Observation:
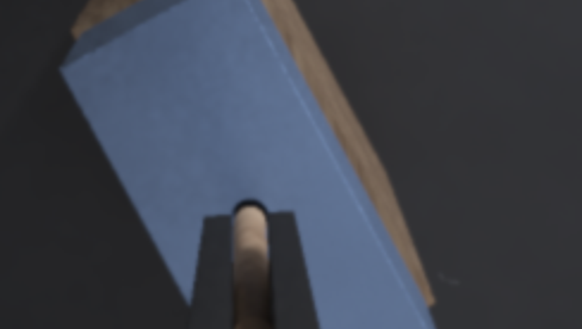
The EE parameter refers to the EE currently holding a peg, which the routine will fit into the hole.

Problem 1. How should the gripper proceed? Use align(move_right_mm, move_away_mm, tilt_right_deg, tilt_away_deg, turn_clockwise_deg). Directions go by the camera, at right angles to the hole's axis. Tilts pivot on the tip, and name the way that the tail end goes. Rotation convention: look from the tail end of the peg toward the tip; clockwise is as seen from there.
align(0.1, 0.0, 0, 0, 0)
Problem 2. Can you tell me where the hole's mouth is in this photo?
(249, 218)
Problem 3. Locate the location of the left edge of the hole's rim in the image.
(230, 219)
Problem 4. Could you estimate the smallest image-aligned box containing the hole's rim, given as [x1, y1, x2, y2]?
[230, 198, 269, 237]
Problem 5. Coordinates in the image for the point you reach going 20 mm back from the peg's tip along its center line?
(251, 277)
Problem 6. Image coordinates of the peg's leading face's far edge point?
(250, 239)
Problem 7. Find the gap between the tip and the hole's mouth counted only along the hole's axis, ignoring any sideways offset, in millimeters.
2.1
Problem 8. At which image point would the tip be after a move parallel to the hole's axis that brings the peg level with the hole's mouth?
(249, 218)
